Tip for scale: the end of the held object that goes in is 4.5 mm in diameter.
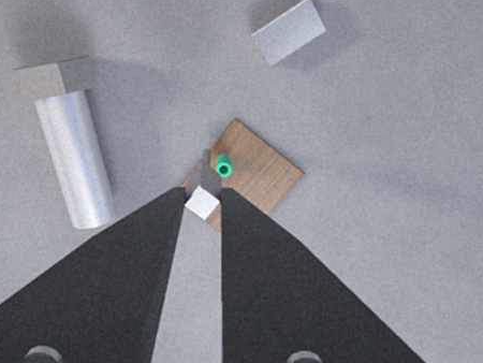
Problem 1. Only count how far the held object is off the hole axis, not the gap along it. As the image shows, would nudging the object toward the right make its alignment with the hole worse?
No
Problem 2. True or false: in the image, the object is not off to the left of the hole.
False
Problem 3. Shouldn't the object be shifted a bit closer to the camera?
No
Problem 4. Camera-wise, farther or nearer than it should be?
Nearer
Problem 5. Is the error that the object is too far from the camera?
No
